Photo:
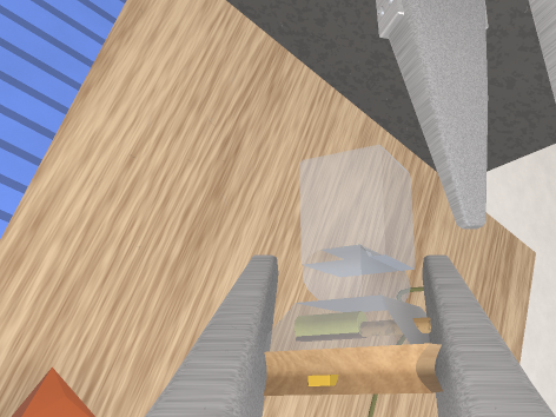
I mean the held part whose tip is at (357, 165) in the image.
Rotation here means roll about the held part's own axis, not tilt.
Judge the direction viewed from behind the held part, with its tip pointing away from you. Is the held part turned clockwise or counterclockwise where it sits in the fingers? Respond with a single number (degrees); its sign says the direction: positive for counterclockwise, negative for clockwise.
24.4
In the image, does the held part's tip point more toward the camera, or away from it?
Away
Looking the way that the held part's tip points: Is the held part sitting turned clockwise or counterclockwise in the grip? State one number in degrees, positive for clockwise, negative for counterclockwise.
-24.4
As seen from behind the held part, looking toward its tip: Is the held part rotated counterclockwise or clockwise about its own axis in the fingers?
Counterclockwise
